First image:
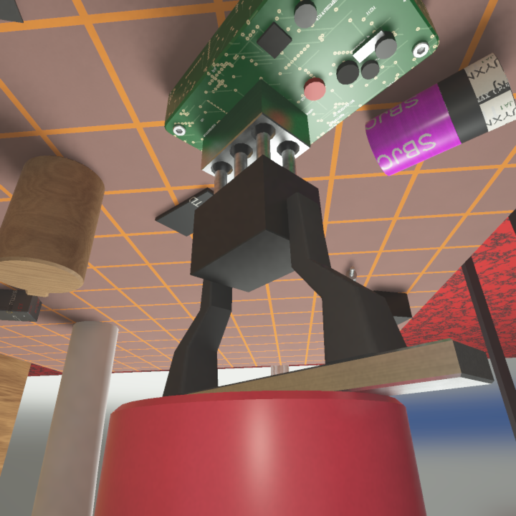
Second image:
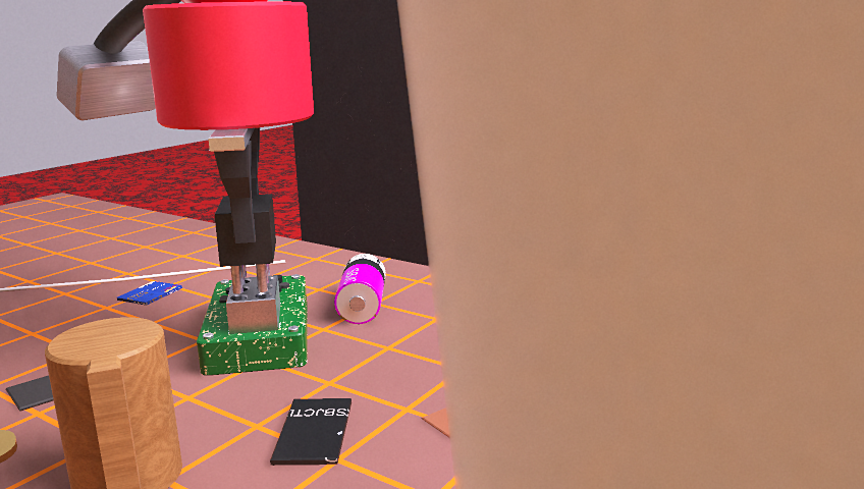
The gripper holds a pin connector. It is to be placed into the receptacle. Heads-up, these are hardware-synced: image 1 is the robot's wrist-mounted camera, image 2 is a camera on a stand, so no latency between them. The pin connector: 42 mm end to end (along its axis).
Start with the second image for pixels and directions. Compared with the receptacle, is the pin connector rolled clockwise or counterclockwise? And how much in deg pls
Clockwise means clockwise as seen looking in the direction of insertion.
0°

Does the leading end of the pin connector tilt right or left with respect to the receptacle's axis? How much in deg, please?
0°

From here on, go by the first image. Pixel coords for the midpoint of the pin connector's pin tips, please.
[253, 164]

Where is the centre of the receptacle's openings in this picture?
[253, 159]

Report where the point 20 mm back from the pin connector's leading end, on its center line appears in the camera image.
[254, 209]

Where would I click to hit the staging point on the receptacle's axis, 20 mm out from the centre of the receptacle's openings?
[254, 203]

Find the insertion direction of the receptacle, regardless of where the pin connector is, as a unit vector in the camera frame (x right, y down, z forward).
[-0.02, -0.88, 0.47]

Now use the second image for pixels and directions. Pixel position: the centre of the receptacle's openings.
[253, 288]

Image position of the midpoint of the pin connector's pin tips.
[252, 283]

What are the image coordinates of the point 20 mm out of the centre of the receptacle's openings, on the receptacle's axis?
[249, 250]

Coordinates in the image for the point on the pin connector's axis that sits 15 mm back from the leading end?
[249, 255]

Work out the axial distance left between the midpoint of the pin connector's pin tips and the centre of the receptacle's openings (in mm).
2.6

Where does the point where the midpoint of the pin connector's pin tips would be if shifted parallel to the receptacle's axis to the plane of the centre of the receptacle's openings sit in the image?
[252, 288]

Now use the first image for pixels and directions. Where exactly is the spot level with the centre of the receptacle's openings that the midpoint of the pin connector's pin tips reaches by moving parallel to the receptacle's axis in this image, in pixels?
[253, 159]

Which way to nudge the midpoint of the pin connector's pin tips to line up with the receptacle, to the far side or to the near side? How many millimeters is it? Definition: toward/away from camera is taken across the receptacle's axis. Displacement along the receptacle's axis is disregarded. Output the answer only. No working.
0.1 mm to the far side
